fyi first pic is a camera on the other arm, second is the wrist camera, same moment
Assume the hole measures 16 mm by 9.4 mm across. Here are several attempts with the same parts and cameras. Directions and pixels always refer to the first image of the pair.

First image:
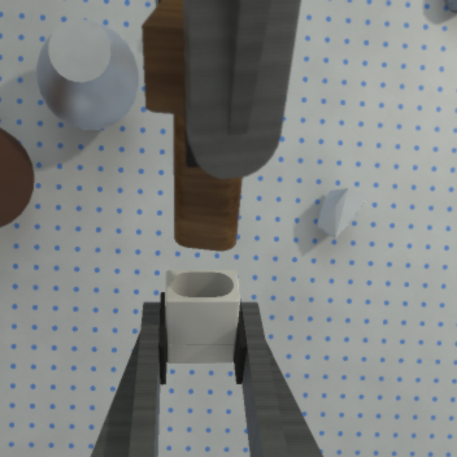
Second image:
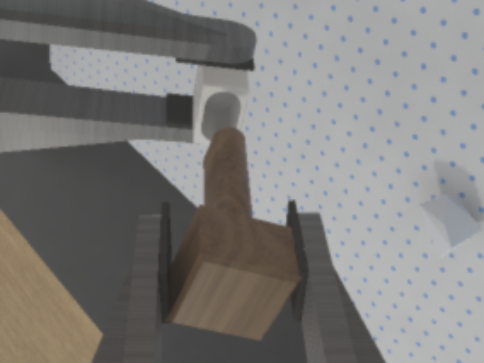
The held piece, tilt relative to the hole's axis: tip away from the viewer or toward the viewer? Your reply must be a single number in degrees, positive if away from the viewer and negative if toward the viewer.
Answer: 0

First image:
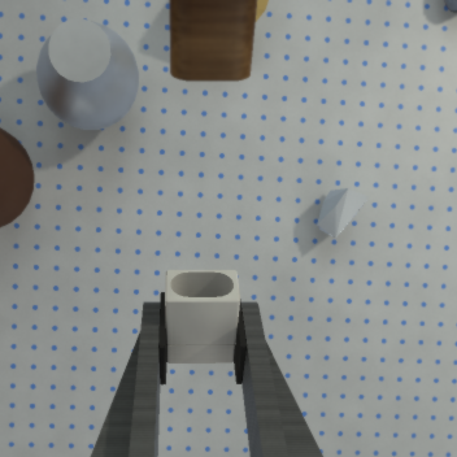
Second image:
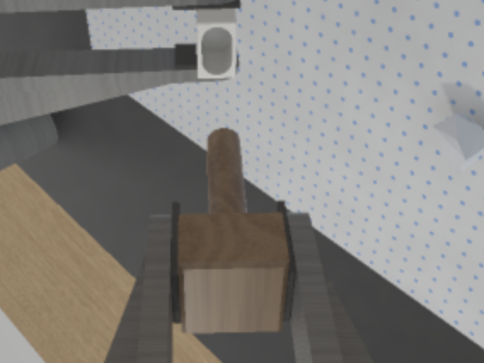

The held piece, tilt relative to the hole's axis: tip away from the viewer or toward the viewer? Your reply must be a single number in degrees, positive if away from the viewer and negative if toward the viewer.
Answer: 0

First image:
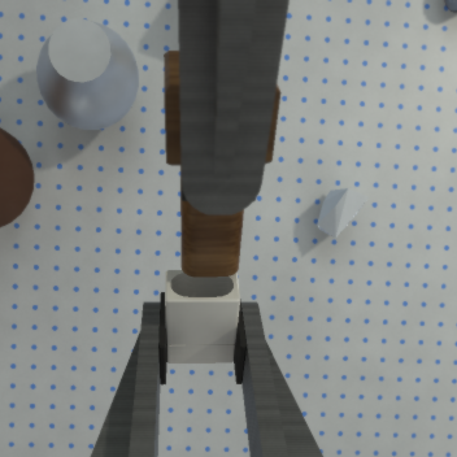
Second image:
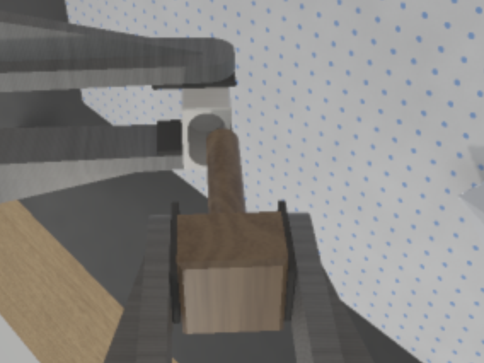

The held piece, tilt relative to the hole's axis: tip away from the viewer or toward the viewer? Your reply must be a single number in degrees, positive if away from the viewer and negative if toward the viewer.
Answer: 0
